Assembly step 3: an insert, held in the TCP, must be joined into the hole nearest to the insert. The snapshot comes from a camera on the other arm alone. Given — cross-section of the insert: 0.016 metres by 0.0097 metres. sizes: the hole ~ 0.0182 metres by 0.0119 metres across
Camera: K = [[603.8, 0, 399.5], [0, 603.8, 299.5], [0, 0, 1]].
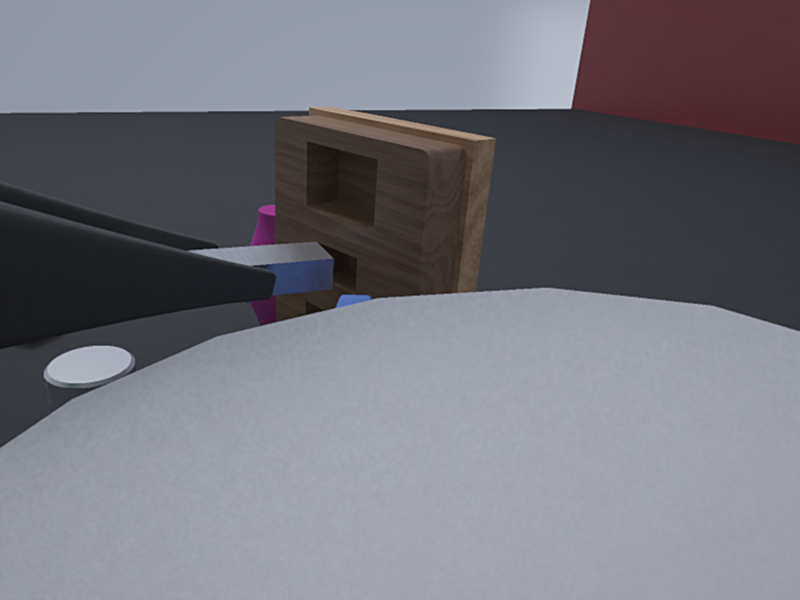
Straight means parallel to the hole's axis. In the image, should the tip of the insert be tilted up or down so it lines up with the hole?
up

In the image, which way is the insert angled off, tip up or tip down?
Tip down

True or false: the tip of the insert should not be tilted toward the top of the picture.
False

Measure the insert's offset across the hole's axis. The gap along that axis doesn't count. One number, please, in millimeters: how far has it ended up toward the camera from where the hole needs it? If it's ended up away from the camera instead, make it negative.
+1.2 mm

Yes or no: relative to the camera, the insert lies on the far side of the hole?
No

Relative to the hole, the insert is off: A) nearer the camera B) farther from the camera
A

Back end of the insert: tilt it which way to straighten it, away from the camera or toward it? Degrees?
Toward the camera, 19.0°

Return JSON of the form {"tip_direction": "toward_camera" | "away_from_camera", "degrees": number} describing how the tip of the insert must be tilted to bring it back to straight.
{"tip_direction": "away_from_camera", "degrees": 19.0}

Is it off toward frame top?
Yes

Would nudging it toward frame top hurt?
Yes

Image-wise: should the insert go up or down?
Down
